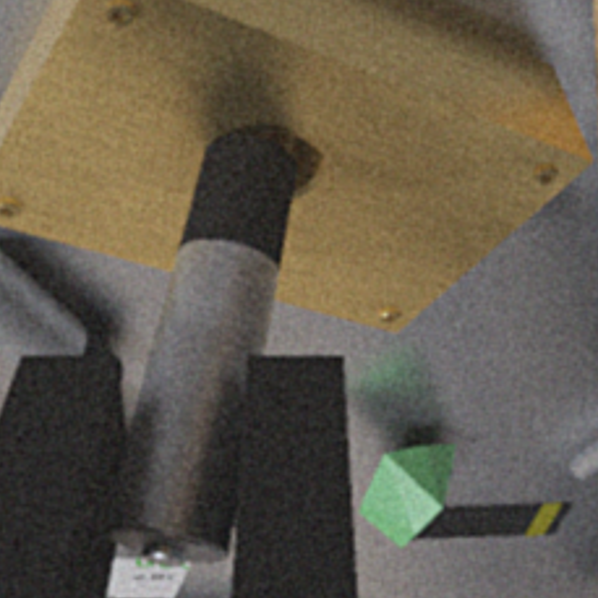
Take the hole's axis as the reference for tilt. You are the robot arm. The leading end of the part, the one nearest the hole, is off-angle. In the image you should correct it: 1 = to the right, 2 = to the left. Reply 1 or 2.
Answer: 2
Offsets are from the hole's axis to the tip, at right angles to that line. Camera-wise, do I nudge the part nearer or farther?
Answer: farther
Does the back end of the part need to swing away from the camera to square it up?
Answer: No
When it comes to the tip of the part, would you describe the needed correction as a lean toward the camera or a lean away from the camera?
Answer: Away
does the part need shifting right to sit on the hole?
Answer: yes
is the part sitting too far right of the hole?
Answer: no
